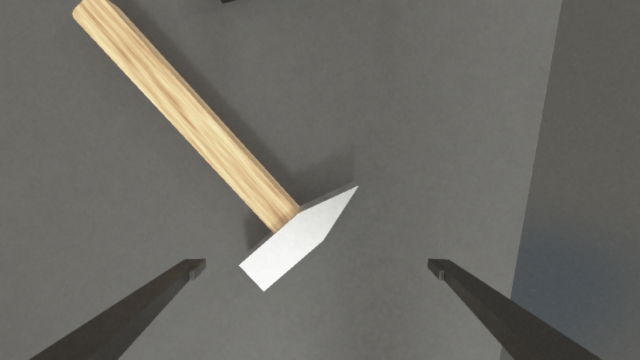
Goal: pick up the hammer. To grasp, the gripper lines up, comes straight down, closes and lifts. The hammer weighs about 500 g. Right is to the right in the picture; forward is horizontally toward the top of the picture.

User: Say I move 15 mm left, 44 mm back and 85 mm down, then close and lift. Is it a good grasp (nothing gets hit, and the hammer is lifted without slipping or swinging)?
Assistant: No
